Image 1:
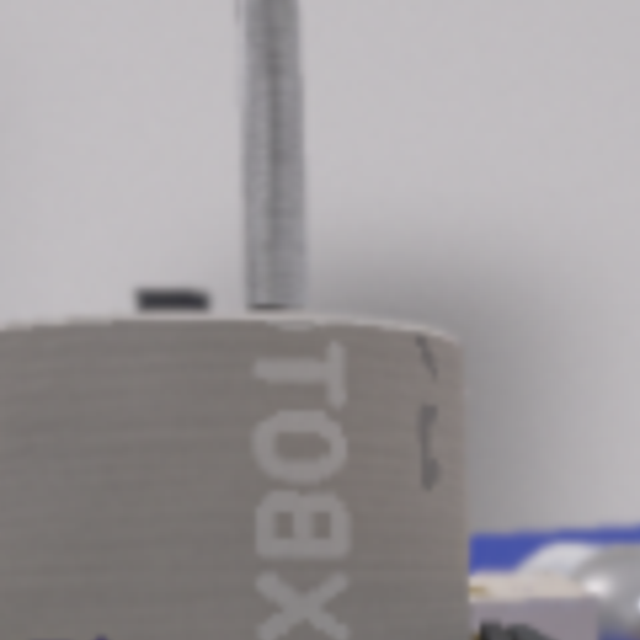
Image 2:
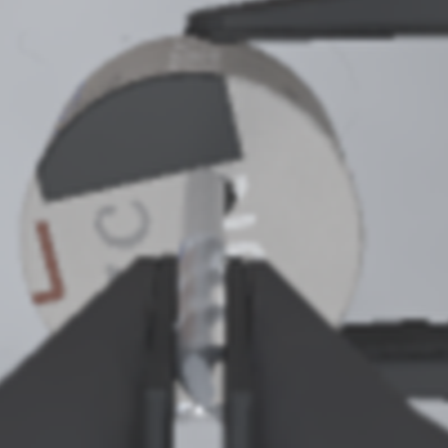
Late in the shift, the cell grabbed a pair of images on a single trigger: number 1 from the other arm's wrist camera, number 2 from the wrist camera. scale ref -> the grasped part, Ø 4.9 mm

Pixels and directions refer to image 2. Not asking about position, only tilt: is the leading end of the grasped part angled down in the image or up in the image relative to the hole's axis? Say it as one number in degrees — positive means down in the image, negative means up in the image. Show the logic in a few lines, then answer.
Leading end at [203, 186]
50 mm back along its center line: [201, 301]
If it were straight, that would be at [201, 301]
The difference has a component of 0.0 px down in the image
At about 10.12 px/mm, that's 0.0 / 10.12 = 0.0 mm
Its back end leans asin(0.0 / 50) = 0° that way
So: 0
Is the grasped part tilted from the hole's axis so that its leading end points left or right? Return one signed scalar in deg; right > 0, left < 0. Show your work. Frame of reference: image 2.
Leading end at [203, 186]
50 mm back along its center line: [201, 301]
If it were straight, that would be at [201, 301]
The difference has a component of 0.0 px left
At about 10.54 px/mm, that's 0.0 / 10.54 = 0.0 mm
Its back end leans asin(0.0 / 50) = 0° that way
So: 0
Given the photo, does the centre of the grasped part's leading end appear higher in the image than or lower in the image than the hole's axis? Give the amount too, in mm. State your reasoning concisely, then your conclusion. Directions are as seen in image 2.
Leading end at [203, 186], hole at [211, 196]
Gap along the axis ≈ 2.3 mm
Pushed straight in, it lands at [204, 182]
Its miss has a component of 13.9 px up in the image
Scale that way ≈ 7.91 px/mm
Offset = 13.9 / 7.91 = 1.8 mm
So: Higher, 1.8 mm
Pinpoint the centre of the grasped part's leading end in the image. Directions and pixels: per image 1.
[277, 314]
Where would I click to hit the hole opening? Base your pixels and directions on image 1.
[254, 344]
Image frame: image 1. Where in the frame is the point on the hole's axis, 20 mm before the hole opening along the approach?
[246, 79]
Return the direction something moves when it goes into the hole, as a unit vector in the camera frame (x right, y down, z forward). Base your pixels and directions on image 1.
[0.02, 1.00, -0.01]
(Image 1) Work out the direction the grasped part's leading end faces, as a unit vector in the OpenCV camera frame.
[0.02, 1.00, -0.01]
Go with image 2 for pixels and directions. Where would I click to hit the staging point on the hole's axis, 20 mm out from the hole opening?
[211, 236]
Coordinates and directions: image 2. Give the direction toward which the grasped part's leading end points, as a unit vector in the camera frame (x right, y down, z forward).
[0.06, -0.24, 0.97]
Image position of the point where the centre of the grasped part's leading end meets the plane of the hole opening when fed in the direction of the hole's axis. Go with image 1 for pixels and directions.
[278, 346]
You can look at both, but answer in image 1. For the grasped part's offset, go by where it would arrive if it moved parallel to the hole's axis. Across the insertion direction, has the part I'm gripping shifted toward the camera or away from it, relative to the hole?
It has shifted away from the camera.
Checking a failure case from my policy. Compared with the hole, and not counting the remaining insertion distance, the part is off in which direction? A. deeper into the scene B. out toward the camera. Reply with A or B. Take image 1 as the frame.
A
